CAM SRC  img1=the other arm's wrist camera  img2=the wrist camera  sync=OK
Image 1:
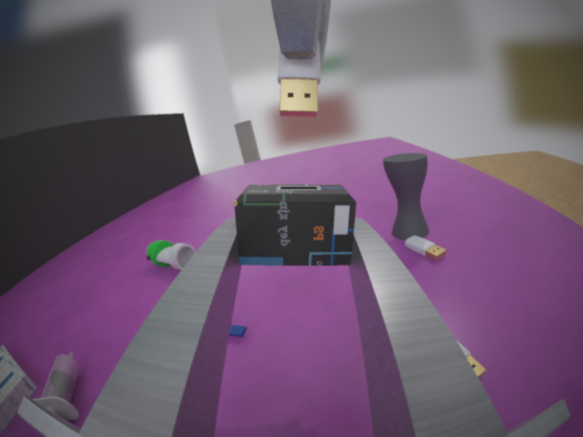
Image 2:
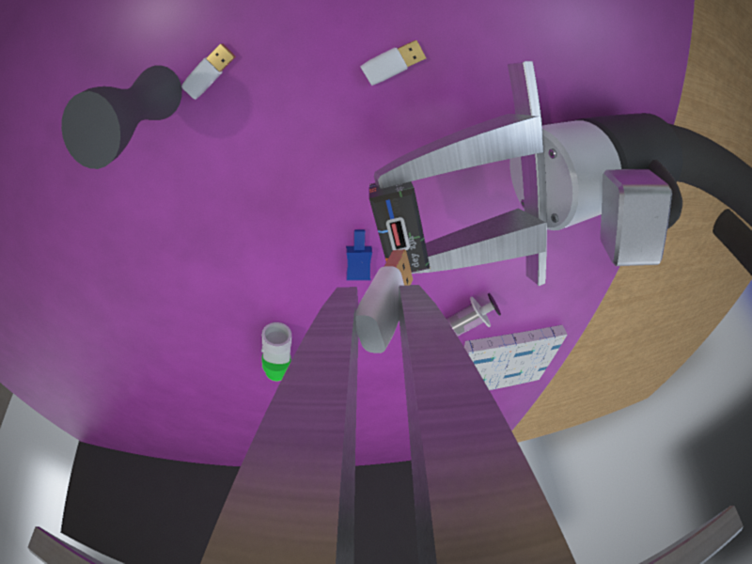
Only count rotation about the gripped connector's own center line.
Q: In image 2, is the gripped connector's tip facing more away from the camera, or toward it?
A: Away
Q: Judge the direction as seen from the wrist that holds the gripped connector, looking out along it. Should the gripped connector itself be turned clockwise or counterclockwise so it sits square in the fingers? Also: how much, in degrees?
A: Clockwise, 14.0°
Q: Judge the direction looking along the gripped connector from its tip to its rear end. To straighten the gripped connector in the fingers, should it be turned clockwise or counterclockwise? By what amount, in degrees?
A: Counterclockwise, 14.0°
